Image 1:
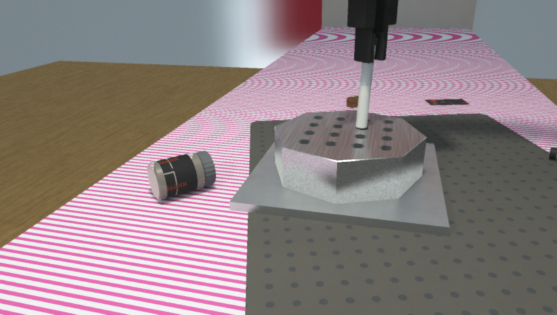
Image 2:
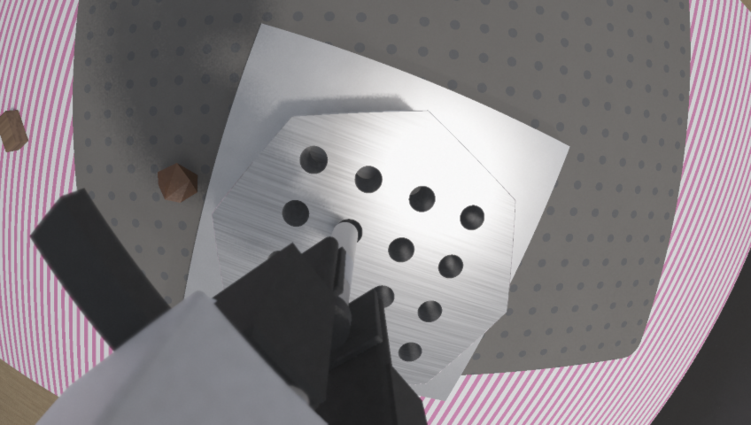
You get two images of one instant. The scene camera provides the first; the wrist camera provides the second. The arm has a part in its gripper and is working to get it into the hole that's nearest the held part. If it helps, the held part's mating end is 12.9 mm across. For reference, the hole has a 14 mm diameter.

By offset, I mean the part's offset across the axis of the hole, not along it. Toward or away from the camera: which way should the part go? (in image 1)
Toward the camera
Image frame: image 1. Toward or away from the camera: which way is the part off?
Away from the camera
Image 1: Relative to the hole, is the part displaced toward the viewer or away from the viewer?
Away from the viewer
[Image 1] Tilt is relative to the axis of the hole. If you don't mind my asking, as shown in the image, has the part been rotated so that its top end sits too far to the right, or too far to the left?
Its top end sits 2° too far to the right.
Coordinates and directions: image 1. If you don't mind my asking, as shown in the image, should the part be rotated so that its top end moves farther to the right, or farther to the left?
Its top end should move 2° farther to the left.
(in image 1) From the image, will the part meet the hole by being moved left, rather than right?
No
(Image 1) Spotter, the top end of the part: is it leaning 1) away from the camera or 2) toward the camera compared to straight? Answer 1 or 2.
1
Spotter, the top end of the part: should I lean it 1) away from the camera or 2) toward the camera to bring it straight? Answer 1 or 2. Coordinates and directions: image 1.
2
